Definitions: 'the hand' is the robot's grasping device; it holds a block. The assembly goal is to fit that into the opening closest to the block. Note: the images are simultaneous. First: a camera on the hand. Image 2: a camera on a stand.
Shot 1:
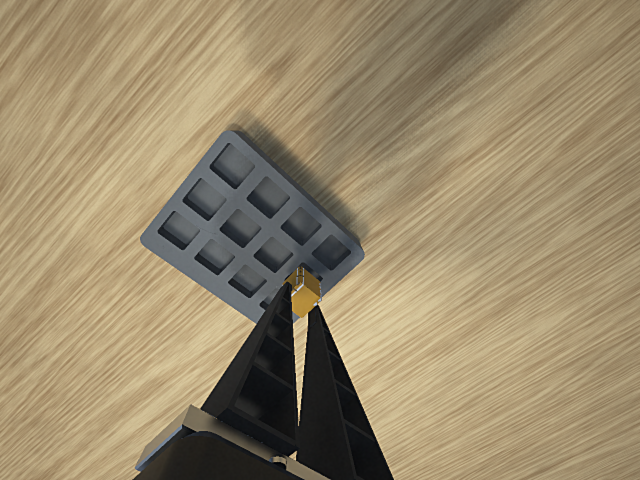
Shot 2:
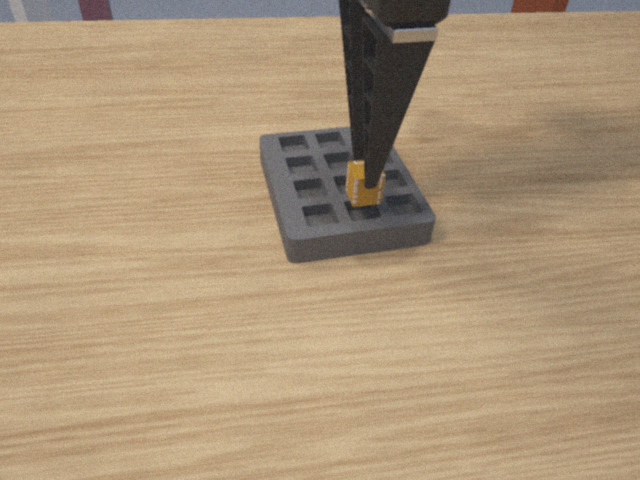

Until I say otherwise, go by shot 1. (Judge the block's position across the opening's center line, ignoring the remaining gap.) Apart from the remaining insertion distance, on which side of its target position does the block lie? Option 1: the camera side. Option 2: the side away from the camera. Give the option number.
1
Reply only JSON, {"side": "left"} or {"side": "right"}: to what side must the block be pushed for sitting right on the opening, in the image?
{"side": "right"}
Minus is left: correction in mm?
1.7 mm
